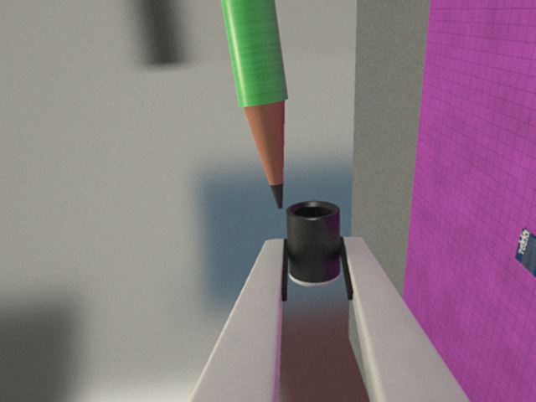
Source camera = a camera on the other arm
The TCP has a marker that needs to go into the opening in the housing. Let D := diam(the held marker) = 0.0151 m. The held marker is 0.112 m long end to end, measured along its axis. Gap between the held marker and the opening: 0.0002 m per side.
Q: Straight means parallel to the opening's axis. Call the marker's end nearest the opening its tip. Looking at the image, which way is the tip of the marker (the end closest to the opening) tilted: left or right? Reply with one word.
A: right
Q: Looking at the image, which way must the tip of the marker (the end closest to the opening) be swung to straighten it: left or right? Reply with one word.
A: left
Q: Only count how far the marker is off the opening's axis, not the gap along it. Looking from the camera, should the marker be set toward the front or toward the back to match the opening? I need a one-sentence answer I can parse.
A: It should be set toward the back.
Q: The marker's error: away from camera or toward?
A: Toward the camera.
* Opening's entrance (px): (312, 209)
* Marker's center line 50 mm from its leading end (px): (255, 48)
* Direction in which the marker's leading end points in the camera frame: [0.16, 0.94, 0.29]
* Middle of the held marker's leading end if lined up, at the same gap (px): (311, 181)
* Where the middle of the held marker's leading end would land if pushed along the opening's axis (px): (282, 240)
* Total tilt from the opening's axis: 5°
